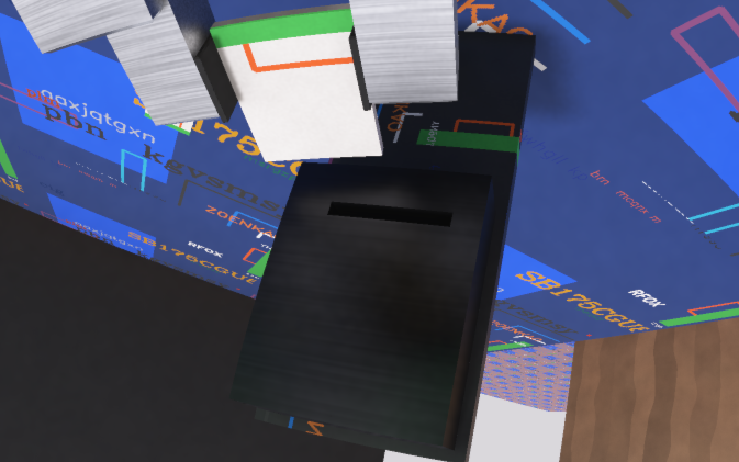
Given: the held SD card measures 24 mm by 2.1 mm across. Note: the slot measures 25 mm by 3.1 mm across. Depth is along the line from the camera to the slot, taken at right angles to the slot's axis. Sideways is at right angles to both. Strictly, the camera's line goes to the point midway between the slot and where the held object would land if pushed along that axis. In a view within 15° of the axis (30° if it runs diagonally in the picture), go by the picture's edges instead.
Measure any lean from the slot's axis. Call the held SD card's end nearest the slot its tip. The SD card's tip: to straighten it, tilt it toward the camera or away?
Away, by 5°.
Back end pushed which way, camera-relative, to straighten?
Toward the camera.
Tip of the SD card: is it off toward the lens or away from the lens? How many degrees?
Toward the lens, 5°
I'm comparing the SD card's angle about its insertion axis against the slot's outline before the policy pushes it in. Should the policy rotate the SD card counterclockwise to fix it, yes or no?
No.
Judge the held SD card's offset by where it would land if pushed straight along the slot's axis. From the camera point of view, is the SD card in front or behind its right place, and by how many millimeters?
Behind, 14.7 mm
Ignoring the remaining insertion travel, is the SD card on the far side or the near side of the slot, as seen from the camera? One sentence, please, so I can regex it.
It is on the far side.
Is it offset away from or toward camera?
Away
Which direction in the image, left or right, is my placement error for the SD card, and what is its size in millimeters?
Left, 5.7 mm
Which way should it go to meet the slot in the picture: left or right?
Right
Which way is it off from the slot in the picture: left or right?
Left
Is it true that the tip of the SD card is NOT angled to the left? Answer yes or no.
no
